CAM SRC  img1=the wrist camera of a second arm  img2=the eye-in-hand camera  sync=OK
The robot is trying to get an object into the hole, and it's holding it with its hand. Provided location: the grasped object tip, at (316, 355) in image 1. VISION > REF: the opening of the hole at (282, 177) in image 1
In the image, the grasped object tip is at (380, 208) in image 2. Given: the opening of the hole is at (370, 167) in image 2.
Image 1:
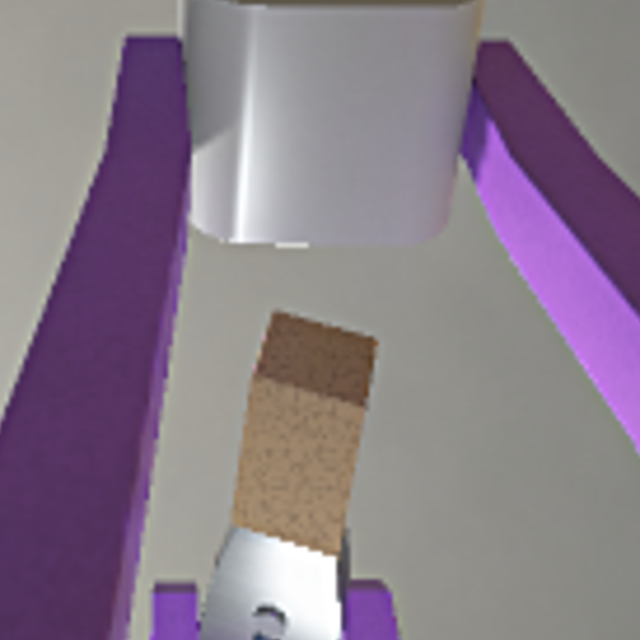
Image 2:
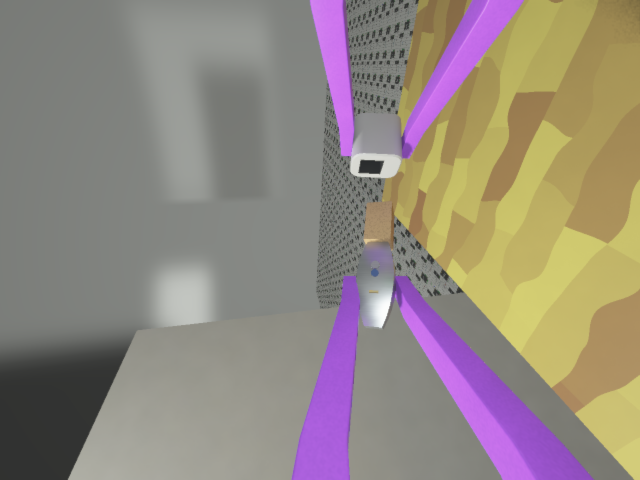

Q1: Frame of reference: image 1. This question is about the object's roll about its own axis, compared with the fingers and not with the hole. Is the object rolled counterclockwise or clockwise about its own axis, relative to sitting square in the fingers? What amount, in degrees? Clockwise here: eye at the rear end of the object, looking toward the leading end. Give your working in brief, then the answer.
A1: Across its leading end, its midline runs from (265, 341) to (369, 371)
Square in the fingers, that would run from (264, 351) to (369, 360)
So it's rolled about 17° counterclockwise
Answer: 17° counterclockwise

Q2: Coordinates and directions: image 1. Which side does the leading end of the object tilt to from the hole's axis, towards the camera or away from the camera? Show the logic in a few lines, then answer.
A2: Leading end at (316, 355)
30 mm back along its center line: (284, 550)
If it were straight, that would be at (297, 527)
The difference has a component of 27.6 px towards the camera
At about 7.1 px/mm, that's 27.6 / 7.1 = 3.9 mm
Its rear end leans asin(3.9 / 30) = 7° that way, so its leading end points away from the camera
Answer: Away

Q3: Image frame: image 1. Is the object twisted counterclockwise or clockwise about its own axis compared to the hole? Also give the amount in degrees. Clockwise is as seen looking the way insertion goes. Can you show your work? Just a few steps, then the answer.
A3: Across its leading end, its midline runs from (265, 341) to (369, 371)
Matched to the hole, that would run from (264, 352) to (369, 359)
So it's rolled about 18° counterclockwise
Answer: 18° counterclockwise

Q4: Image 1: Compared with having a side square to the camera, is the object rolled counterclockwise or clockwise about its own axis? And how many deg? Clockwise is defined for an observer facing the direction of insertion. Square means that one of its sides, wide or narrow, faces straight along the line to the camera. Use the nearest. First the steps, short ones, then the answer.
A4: Across its leading end, its midline runs from (265, 341) to (369, 371)
Square to the camera, that would run from (264, 342) to (370, 369)
So it's rolled about 3° counterclockwise
Answer: 3° counterclockwise

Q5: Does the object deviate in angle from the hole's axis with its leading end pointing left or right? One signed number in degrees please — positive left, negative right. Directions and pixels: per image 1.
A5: -3

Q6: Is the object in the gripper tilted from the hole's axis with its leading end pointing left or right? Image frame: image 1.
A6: Right

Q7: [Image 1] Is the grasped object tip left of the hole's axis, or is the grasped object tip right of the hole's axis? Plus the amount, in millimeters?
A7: 5.8 mm right

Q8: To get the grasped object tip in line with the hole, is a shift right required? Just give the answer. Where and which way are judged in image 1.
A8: No
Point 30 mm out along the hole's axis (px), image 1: (264, 377)
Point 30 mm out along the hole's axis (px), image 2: (369, 214)
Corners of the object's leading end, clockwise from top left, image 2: (367, 202), (391, 200), (393, 213), (371, 215)
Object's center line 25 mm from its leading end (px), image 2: (378, 250)
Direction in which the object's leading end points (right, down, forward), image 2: [0.15, -0.89, 0.44]
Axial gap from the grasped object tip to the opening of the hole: 26.1 mm
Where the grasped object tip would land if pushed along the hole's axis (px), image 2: (381, 167)
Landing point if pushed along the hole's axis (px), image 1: (336, 179)
